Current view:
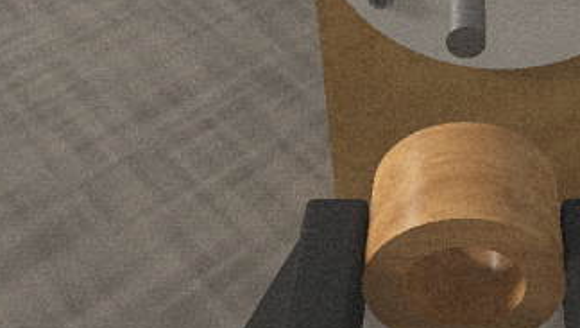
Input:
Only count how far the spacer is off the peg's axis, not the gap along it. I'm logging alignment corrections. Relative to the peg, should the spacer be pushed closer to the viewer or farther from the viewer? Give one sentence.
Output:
It should be pushed closer to the viewer.

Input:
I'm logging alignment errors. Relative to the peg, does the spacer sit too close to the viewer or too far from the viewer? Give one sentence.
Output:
It sits too far from the viewer.
